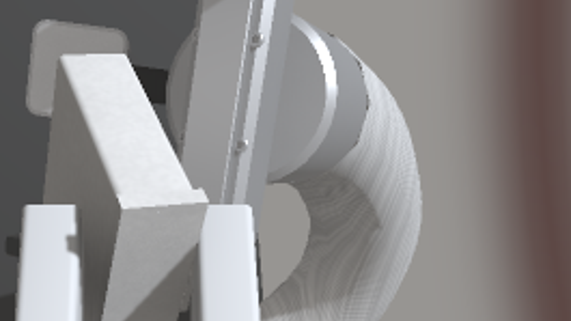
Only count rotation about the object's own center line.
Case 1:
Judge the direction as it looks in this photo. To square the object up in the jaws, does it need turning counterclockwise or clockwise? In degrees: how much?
Counterclockwise, 9°

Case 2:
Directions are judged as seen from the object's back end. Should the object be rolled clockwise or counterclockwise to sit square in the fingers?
Counterclockwise
